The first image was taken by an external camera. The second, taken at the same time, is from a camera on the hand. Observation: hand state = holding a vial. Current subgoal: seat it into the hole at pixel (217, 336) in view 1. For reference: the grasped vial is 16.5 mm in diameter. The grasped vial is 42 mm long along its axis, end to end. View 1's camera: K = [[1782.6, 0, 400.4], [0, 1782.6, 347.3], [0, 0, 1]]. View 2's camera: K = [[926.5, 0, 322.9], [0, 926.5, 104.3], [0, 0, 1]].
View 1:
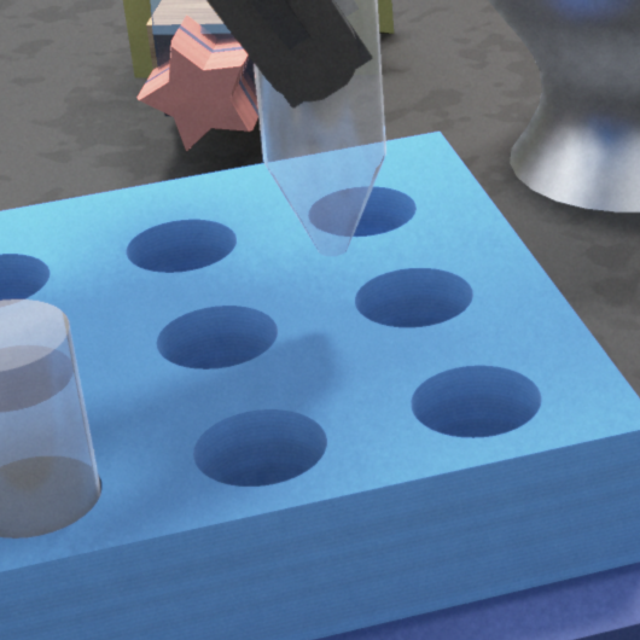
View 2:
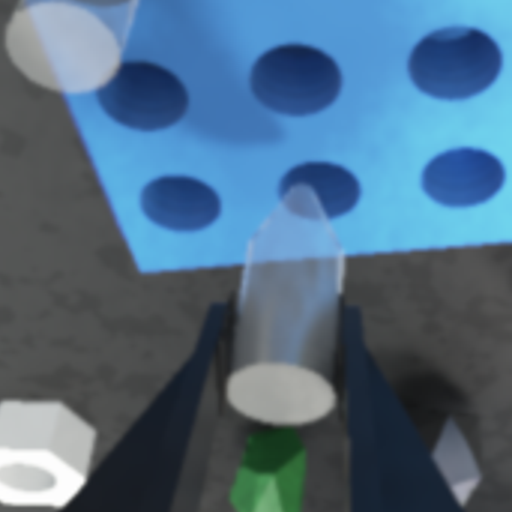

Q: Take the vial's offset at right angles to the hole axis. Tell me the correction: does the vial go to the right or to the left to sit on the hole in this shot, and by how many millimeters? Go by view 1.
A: To the left, 17.4 millimeters

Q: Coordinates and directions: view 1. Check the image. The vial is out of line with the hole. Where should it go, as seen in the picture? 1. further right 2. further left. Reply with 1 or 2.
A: 2

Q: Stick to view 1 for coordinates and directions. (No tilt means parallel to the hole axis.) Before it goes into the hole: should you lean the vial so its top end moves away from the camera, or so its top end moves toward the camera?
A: away

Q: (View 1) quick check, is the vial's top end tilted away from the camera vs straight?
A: no

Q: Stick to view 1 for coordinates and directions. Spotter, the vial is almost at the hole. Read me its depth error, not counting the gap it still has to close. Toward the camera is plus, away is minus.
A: -1.5 mm
